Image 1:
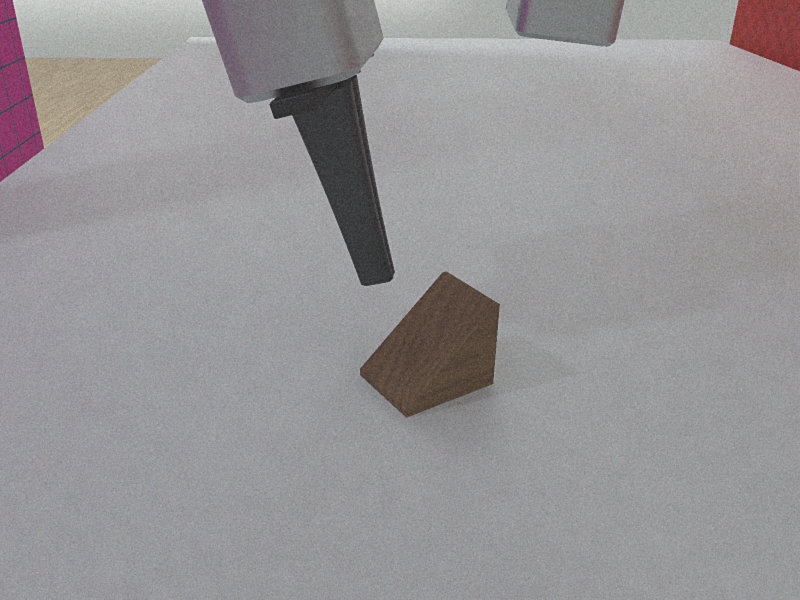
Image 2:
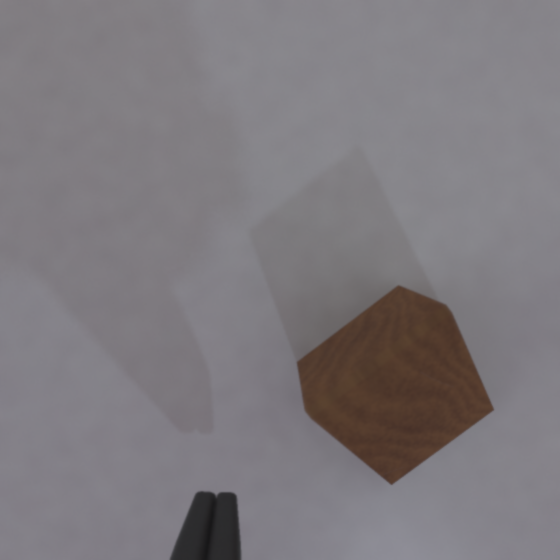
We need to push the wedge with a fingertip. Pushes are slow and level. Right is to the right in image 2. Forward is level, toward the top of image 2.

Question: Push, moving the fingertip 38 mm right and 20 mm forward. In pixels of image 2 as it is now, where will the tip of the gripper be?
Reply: (383, 429)

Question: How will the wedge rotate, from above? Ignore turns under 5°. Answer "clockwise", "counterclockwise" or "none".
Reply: counterclockwise

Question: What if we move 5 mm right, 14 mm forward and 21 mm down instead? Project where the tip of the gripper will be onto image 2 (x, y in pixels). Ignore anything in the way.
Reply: (242, 420)

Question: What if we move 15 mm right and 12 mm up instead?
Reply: (283, 544)

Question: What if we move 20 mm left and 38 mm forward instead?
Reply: (125, 352)
